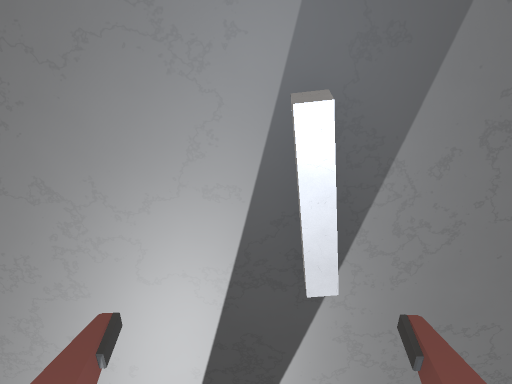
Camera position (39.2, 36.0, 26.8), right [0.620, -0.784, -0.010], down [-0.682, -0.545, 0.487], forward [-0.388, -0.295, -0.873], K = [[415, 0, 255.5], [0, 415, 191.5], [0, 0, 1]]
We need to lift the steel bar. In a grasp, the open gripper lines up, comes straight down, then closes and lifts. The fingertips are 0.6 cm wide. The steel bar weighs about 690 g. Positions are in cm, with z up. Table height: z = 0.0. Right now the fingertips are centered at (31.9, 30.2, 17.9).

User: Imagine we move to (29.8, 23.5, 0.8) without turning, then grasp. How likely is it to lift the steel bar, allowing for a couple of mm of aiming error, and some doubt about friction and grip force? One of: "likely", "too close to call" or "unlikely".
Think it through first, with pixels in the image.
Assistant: Open fingertips: (257, 200) and (370, 200)
Their height above the table: 0.8 cm
Way in: clear.
The fingers overlap it by 1.5 cm from their tips.
Width at the pads: 2.5 cm
Once gripped, the pads press on it about 5° from head-on.
Weight: about 690 g
Center of mass: (316, 203), 0.1 cm horizontally from the middle of where it's gripped
The pads can hold that.
Answer: likely
